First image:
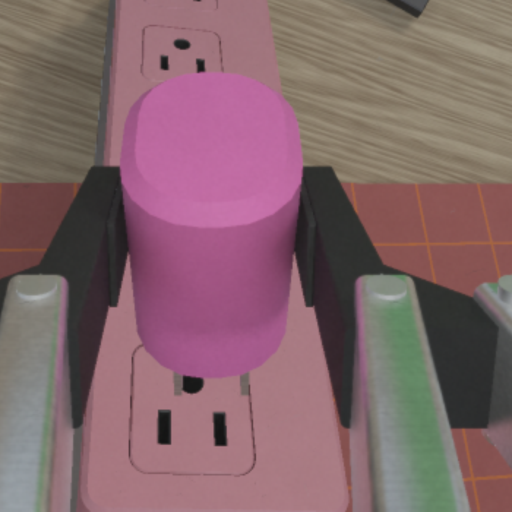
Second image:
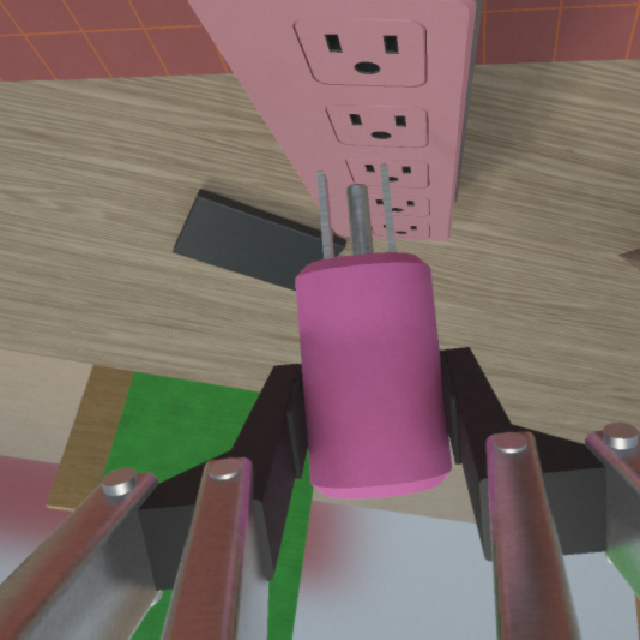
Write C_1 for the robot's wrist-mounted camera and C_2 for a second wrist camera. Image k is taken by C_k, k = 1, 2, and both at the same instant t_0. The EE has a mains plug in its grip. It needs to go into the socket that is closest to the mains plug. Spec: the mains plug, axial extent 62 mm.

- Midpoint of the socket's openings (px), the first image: [191, 405]
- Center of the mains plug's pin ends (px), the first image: [211, 357]
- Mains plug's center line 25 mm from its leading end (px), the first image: [211, 281]
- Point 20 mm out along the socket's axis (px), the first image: [205, 360]
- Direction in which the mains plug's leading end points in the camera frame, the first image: [0.00, 0.78, 0.63]
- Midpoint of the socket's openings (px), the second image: [364, 55]
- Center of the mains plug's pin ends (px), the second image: [354, 178]
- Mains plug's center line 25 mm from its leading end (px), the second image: [365, 295]
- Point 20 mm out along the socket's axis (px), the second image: [357, 139]
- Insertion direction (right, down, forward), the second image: [0.07, -0.98, 0.16]
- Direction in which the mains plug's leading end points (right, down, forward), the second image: [-0.09, -0.99, 0.14]
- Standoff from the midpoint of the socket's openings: 30 mm
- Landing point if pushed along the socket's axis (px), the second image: [365, 44]
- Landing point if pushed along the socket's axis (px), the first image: [189, 427]

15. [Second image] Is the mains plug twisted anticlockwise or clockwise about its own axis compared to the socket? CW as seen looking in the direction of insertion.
Clockwise

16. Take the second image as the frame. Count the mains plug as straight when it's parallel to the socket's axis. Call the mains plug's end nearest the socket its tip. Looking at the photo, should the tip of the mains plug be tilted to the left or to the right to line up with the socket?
To the right.

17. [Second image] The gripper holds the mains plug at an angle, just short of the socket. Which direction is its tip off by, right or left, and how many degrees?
Left, 10 degrees

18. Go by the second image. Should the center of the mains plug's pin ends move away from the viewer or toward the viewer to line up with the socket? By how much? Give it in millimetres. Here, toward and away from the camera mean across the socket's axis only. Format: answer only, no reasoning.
5 mm away

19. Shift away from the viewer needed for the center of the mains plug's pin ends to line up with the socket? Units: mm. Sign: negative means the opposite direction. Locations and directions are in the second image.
5
